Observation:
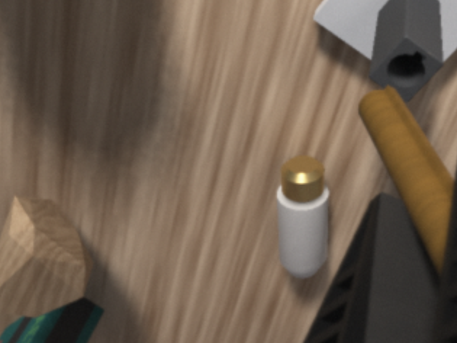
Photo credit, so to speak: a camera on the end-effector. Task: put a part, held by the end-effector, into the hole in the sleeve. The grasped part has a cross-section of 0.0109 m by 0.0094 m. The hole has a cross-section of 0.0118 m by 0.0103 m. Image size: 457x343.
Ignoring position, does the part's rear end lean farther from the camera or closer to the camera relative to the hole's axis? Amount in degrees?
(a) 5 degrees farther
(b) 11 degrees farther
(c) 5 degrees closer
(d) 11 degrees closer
c
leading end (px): x=376, y=106
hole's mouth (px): x=406, y=70
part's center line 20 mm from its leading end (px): x=400, y=149
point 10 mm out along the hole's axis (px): x=405, y=90
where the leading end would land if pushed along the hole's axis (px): x=380, y=71
